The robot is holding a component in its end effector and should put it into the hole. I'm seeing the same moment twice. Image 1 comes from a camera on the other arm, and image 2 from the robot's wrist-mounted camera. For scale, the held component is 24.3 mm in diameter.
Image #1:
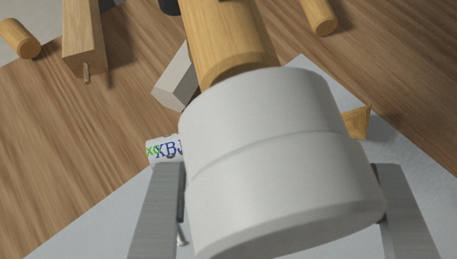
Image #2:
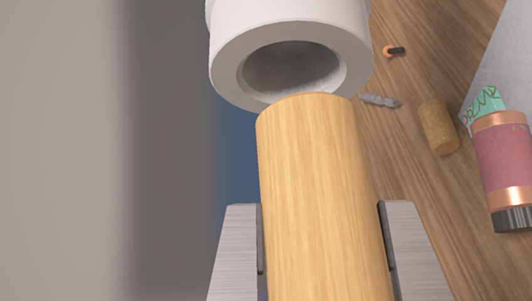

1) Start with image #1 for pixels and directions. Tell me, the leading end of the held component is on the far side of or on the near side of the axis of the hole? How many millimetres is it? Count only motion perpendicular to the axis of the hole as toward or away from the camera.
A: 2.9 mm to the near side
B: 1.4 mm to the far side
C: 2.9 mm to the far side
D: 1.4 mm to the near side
C

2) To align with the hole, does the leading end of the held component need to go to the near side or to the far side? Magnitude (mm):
2.9 mm to the near side

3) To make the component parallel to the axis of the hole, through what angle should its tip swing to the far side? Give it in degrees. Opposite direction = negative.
3

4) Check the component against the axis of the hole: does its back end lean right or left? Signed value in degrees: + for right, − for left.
-1

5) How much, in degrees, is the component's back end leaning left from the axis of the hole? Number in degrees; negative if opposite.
1
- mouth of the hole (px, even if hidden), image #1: [254, 114]
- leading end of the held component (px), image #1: [243, 86]
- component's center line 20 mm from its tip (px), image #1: [226, 36]
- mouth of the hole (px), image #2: [291, 76]
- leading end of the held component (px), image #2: [305, 115]
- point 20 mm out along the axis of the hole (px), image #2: [295, 148]
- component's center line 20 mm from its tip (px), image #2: [316, 193]
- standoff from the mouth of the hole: 11.2 mm
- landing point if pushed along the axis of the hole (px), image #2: [302, 76]
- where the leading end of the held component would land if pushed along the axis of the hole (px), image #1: [253, 119]
